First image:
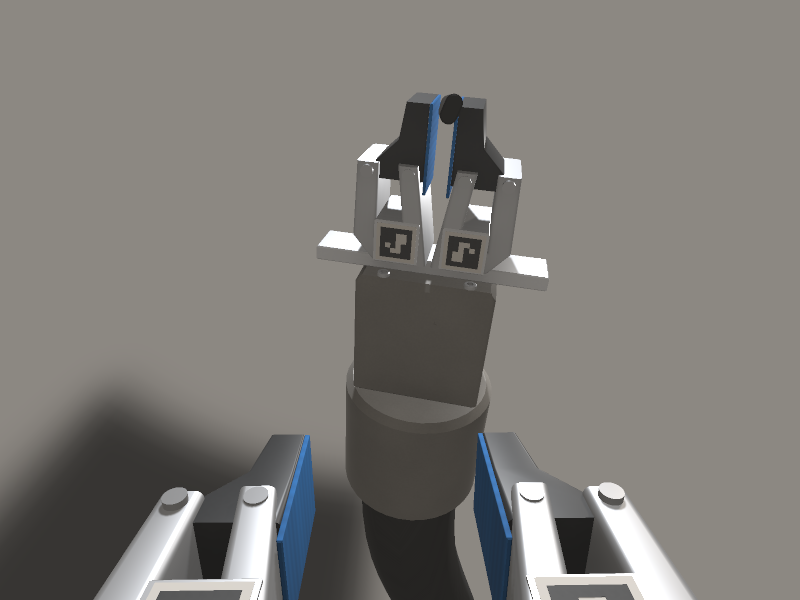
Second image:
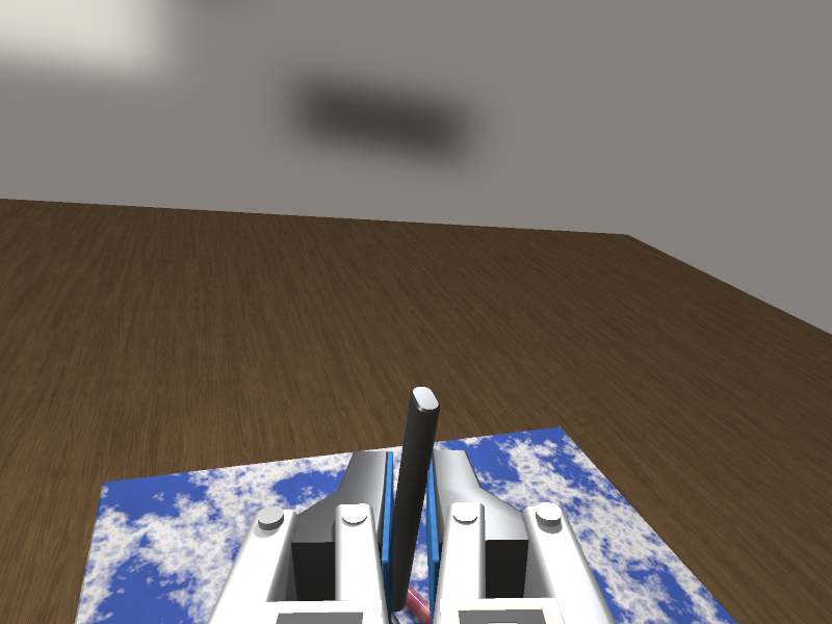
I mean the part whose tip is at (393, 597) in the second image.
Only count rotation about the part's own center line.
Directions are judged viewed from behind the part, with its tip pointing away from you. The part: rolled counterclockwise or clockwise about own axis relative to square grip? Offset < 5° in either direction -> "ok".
Counterclockwise
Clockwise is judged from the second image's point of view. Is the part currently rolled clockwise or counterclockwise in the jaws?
Counterclockwise
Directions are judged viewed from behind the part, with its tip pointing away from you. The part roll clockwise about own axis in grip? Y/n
No
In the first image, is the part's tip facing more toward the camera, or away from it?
Toward
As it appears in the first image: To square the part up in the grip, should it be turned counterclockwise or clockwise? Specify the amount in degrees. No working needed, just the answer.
Counterclockwise, 18.1°
